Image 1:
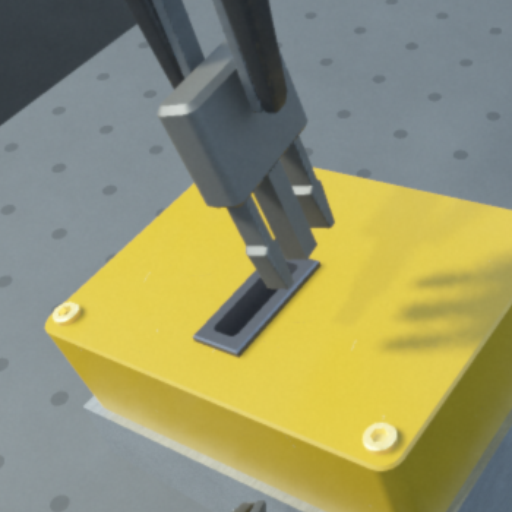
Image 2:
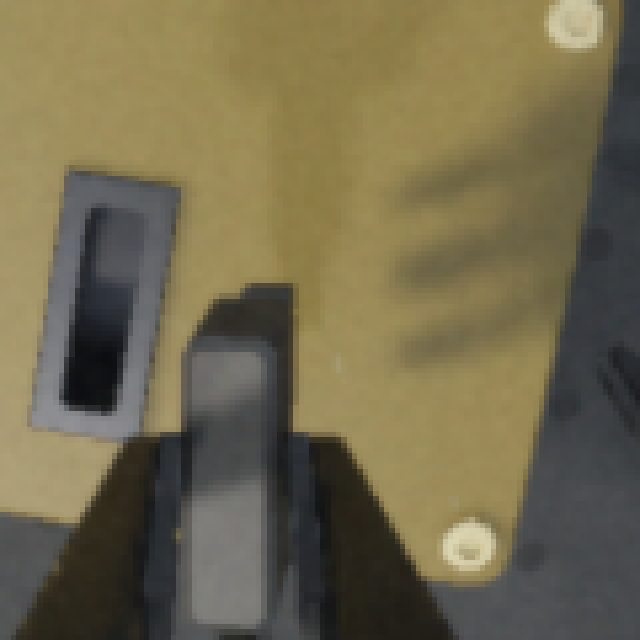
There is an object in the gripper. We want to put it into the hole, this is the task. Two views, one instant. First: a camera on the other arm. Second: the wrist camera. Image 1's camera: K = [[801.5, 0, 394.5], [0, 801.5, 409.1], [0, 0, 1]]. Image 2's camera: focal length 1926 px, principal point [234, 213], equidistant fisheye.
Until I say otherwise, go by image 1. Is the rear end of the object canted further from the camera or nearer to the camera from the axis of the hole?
Further
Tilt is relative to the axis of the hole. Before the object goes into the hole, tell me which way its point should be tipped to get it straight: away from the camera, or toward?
Away
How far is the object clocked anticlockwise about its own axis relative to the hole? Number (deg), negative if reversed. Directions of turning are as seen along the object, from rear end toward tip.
+10
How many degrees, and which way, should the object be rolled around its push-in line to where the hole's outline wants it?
10° clockwise.
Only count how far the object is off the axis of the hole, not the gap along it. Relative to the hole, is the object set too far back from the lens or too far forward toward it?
Too far forward toward the lens, 14.2 mm.
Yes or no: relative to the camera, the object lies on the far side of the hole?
No
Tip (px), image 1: [302, 254]
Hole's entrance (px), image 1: [256, 296]
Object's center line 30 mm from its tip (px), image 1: [233, 105]
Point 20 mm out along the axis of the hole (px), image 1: [223, 221]
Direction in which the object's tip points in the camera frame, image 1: [0.29, 0.66, 0.70]
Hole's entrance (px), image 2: [102, 311]
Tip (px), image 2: [271, 378]
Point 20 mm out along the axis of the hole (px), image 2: [89, 360]
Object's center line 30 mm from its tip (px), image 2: [237, 466]
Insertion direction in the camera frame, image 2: [0.00, -0.19, 0.98]
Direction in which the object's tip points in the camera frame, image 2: [0.12, -0.17, 0.98]
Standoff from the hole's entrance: 16.8 mm
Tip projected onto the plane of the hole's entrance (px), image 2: [268, 336]
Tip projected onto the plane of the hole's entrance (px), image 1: [325, 317]
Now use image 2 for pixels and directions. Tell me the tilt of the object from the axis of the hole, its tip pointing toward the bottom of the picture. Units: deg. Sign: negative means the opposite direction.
+1
